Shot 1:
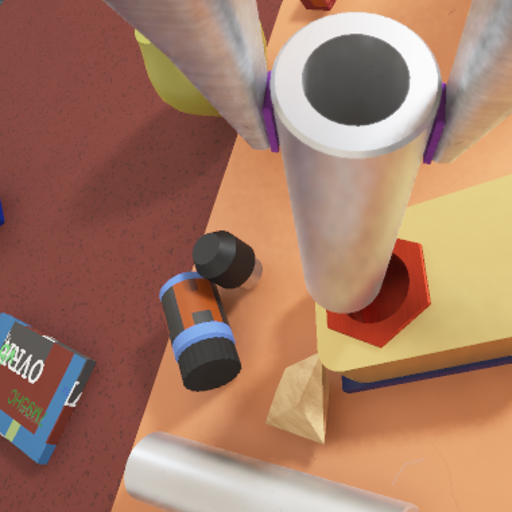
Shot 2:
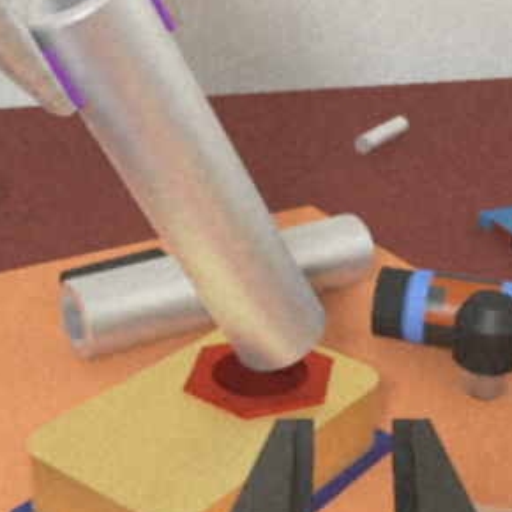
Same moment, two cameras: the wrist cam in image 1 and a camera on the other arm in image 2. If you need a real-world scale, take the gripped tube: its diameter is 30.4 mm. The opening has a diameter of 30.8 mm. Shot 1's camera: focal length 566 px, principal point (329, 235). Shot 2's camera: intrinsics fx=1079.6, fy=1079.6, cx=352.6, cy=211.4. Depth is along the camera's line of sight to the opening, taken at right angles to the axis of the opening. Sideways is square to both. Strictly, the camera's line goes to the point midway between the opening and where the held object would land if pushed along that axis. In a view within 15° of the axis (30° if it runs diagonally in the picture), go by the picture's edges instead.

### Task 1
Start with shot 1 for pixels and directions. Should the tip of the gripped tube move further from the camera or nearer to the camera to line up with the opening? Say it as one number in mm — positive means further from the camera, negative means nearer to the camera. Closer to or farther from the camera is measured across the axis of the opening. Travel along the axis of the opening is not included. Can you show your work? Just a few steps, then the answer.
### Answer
Shot 1: leading end at (343, 274), opening at (373, 285)
Shot 2: leading end at (280, 332), opening at (260, 371)
Let g be the gap along the axis, d the offset away from shot 1's camera, and s the offset downward in shot 1
s ≈ 3.7 mm
In shot 1 it looks 11.5 mm out along the axis: 0.53 g + 0.85 d - 0.01 s = 11.5
In shot 2 it looks 12.0 mm out along the axis: 0.86 g + 0.02 d + 0.51 s = 12.0
Solving: g = 11.6 mm, d = 6.3 mm
=> -6.3
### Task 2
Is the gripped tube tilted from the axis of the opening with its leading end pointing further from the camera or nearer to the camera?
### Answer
Further
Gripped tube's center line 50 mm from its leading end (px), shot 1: (346, 230)
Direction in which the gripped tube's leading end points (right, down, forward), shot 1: [0.01, 0.33, 0.94]
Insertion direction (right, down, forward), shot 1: [0.47, 0.40, 0.79]
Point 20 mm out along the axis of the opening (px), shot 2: (261, 314)
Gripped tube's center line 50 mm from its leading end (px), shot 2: (211, 218)
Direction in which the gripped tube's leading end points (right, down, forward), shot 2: [0.36, 0.72, 0.60]
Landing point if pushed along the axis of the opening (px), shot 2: (280, 365)
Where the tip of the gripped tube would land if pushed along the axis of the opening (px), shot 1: (356, 284)
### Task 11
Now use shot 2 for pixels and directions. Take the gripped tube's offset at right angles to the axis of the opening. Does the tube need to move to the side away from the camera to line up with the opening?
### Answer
No
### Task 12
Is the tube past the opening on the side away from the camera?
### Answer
Yes
